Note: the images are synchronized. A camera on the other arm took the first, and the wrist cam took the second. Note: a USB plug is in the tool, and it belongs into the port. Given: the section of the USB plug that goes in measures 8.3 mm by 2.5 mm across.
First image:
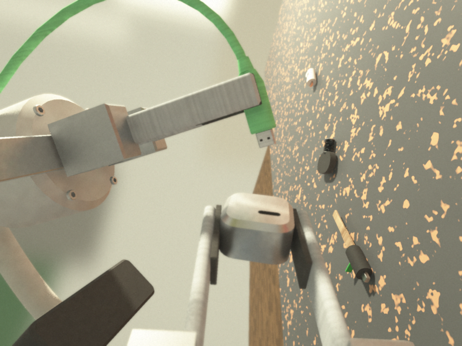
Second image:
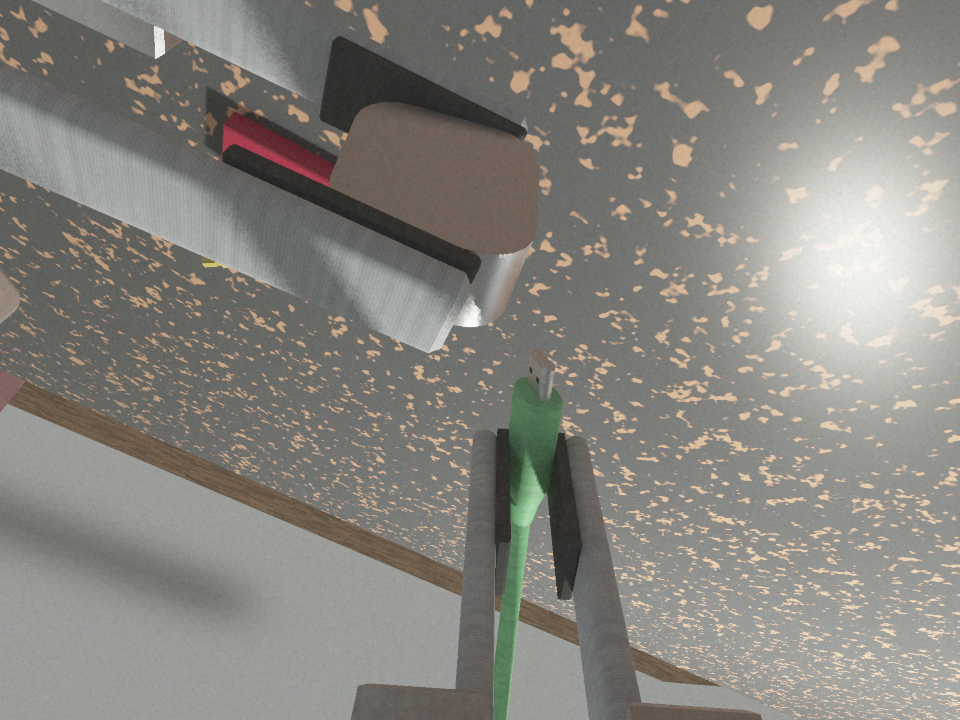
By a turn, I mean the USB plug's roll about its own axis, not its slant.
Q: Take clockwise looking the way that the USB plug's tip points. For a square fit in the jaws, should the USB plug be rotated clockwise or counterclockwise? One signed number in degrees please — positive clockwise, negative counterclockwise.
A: -18
